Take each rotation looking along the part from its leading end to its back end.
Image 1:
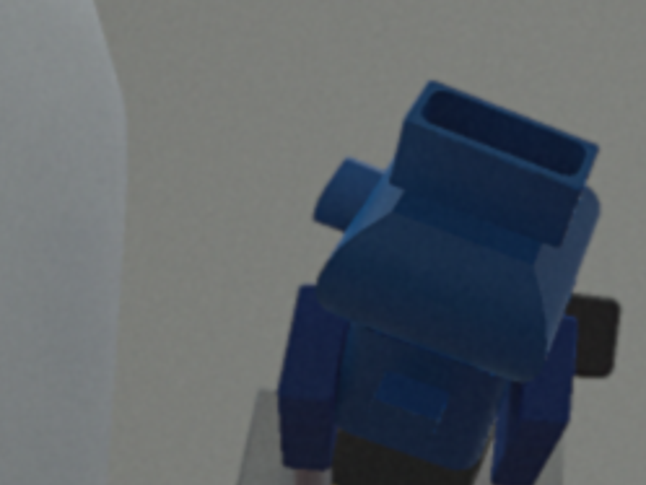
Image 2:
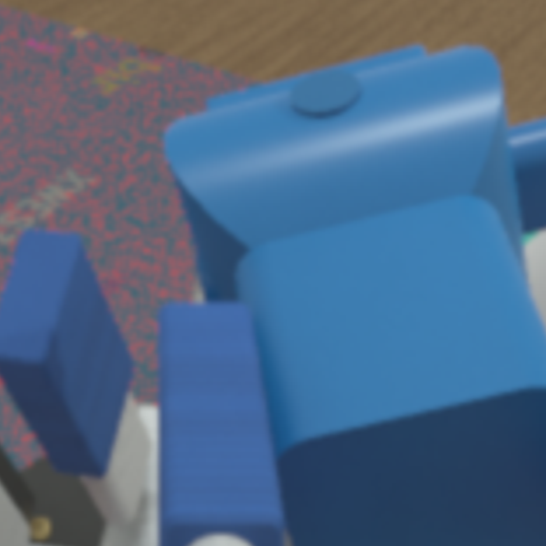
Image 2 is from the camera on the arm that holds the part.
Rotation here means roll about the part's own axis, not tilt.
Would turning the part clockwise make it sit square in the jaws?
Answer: no
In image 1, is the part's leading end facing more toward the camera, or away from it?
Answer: toward
